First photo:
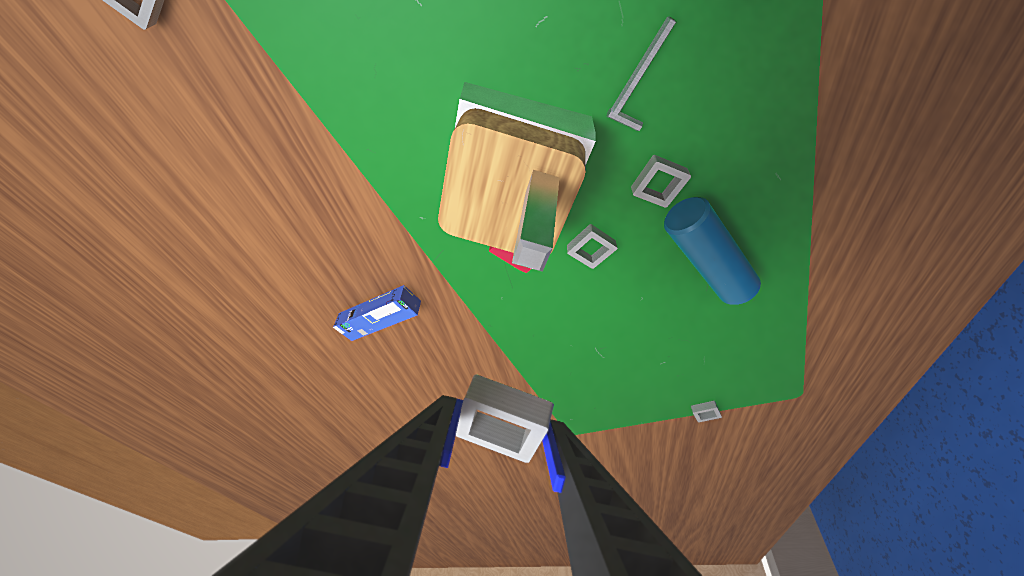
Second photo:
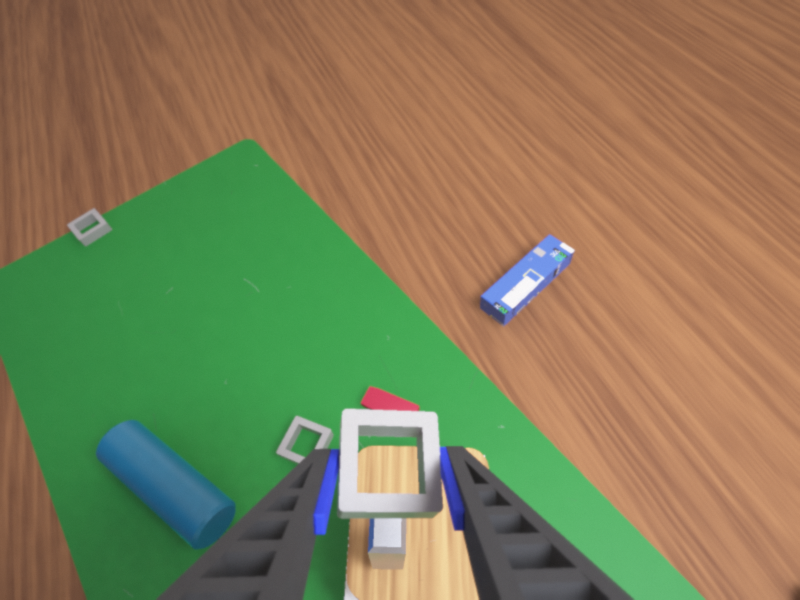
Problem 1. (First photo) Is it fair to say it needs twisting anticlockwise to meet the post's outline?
No
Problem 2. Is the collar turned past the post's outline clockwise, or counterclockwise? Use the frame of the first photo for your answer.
counterclockwise
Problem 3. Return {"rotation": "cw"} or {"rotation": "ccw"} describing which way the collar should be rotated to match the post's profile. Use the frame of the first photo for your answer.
{"rotation": "cw"}
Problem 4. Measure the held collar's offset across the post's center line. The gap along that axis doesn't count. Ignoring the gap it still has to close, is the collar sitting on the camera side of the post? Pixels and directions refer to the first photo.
No
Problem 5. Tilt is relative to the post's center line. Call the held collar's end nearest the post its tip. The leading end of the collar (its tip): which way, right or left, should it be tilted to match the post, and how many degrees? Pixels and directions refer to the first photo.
Left, 9°
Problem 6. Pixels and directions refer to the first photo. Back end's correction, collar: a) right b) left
a
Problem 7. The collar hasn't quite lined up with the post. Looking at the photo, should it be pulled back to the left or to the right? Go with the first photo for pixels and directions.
It should be pulled back to the right.
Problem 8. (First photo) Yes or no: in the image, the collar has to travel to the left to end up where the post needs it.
No
